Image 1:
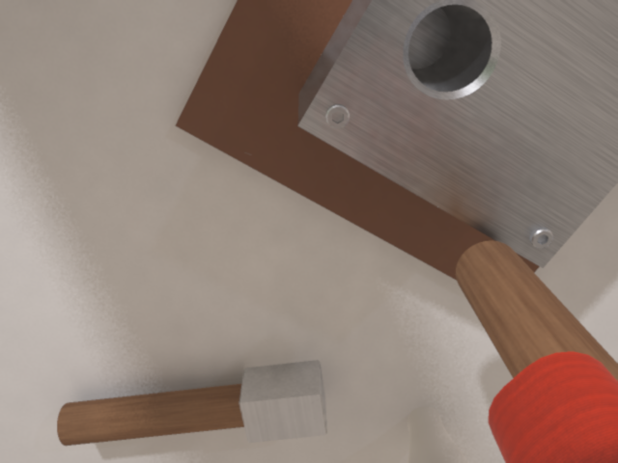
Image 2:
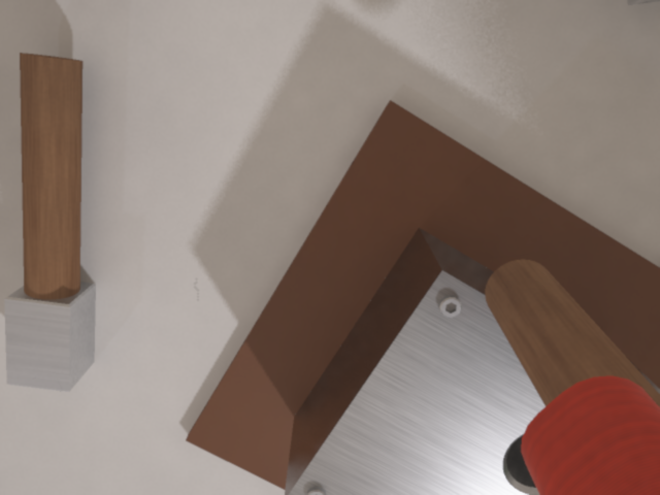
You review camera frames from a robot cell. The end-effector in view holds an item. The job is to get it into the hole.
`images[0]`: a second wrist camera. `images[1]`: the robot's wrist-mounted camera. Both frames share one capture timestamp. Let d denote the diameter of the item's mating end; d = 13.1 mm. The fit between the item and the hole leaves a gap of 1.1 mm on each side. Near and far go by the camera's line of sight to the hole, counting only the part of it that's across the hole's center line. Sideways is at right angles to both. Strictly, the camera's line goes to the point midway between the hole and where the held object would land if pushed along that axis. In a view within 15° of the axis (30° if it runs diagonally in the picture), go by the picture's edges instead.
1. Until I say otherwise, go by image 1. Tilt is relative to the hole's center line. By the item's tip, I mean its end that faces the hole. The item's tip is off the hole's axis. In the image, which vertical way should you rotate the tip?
Up
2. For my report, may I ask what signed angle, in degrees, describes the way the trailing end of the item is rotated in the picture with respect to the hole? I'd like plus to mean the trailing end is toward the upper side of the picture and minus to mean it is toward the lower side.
+4°
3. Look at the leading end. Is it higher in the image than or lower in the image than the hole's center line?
Lower
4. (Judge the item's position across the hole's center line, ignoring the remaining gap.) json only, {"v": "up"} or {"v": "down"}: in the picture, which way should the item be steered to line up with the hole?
{"v": "up"}
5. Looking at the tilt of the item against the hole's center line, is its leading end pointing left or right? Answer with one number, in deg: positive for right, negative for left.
1
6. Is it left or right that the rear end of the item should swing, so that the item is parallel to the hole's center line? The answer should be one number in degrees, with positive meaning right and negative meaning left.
1
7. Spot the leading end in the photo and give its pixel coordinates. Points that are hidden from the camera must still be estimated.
[487, 270]
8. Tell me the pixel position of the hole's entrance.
[451, 50]
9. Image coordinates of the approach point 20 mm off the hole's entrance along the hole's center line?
[485, 65]
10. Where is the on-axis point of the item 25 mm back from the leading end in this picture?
[535, 334]
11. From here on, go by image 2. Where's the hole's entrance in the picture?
[542, 462]
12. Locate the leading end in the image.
[519, 290]
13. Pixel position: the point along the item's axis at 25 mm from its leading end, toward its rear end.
[569, 360]
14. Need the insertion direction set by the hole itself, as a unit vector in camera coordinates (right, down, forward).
[0.01, -0.29, 0.96]
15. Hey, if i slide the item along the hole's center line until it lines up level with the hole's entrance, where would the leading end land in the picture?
[511, 281]
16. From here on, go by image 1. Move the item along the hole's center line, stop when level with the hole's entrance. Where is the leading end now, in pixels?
[480, 258]
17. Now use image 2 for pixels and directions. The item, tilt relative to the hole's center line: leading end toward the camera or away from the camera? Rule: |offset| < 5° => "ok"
ok
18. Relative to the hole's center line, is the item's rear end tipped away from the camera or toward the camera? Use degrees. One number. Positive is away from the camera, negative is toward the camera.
4
